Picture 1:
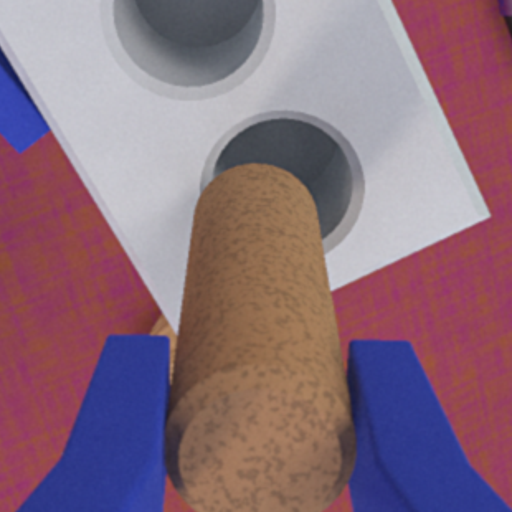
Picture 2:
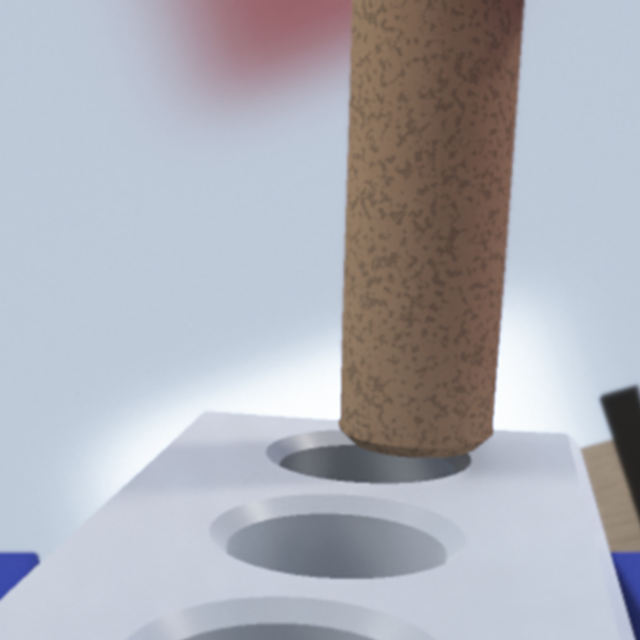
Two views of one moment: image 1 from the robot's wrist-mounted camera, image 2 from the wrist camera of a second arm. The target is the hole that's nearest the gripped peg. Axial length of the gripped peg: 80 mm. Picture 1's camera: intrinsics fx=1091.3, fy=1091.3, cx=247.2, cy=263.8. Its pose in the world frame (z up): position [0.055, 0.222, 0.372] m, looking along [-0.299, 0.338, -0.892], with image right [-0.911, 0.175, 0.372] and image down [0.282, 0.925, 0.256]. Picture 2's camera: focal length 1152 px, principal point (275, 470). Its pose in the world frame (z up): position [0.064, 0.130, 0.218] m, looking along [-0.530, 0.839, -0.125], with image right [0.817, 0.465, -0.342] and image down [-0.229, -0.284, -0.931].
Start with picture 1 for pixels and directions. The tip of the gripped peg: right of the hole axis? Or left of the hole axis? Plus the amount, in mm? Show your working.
Tip at (255, 219), hole at (282, 190)
Gap along the axis ≈ 1.9 mm
Pushed straight in, it lands at (255, 215)
Its miss has a component of 28.3 px left
Scale that way ≈ 5.49 px/mm
Offset = 28.3 / 5.49 = 5.2 mm
Answer: left, 5.2 mm
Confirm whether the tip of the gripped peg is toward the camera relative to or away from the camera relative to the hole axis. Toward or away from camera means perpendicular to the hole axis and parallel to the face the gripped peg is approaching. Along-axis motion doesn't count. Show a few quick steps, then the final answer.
Picture 1: tip at (255, 219), hole at (282, 190)
Picture 2: tip at (414, 440), hole at (367, 454)
Let g be the gap along the axis, d the offset away from picture 1's camera, and s the offset to the right in picture 1
s ≈ -5.2 mm
In picture 1 it looks 4.8 mm out along the axis: 0.33 g + 0.94 d + 0.04 s = 4.8
In picture 2 it looks 2.3 mm out along the axis: 0.97 g + 0.23 d + 0.13 s = 2.3
Solving: g = 2.0 mm, d = 4.6 mm
Answer: away
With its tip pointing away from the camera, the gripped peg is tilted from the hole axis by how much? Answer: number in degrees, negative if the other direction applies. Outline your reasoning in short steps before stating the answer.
If it were straight, the gripped peg would be seen about 21° from end-on
It's seen about 20° from end-on
Its back end leans 21 - 20 = 1° toward the camera, so its tip points away from the camera
Answer: 1
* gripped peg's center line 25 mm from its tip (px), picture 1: (256, 273)
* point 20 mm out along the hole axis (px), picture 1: (285, 230)
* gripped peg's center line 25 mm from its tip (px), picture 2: (423, 268)
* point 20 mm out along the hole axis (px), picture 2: (374, 317)
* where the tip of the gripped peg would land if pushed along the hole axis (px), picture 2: (414, 453)
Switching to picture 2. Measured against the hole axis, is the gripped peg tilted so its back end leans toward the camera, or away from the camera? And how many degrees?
toward, 1°
